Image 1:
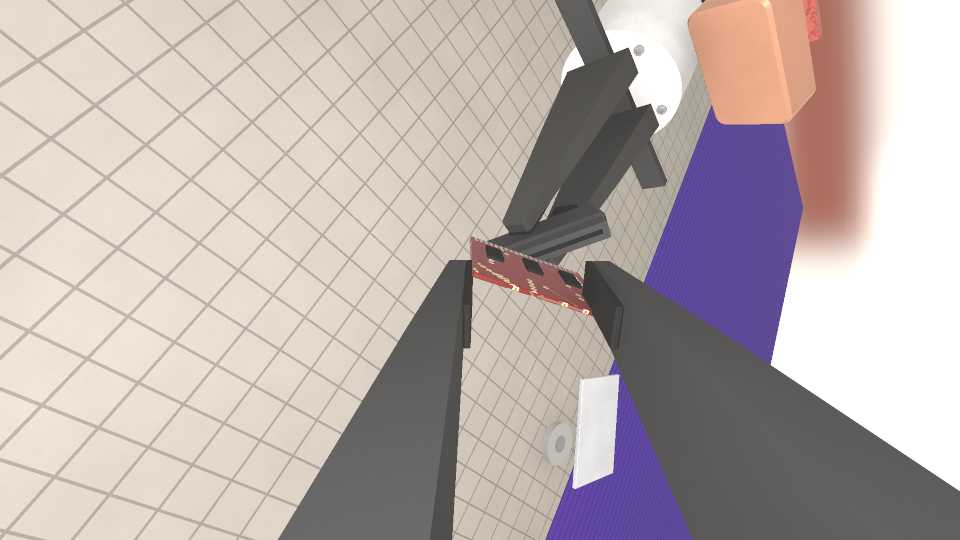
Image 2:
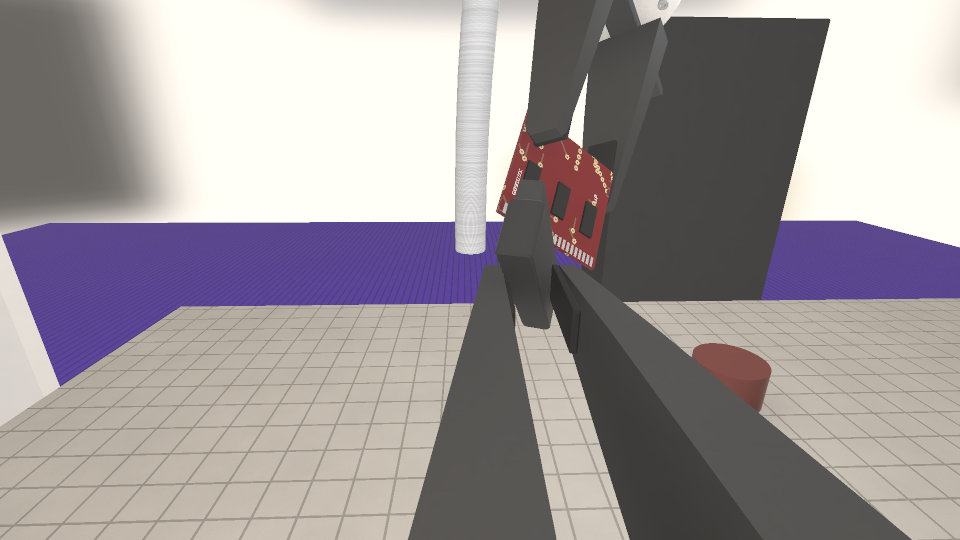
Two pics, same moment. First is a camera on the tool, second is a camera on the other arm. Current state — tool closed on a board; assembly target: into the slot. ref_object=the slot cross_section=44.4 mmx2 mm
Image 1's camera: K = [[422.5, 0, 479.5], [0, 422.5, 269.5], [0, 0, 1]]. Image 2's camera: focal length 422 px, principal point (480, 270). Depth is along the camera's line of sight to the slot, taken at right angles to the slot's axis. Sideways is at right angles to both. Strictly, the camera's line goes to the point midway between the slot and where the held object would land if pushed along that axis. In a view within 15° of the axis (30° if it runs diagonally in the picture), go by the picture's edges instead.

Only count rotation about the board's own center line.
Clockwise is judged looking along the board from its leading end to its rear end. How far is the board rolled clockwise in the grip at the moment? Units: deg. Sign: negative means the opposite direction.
-19
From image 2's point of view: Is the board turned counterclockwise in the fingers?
Yes
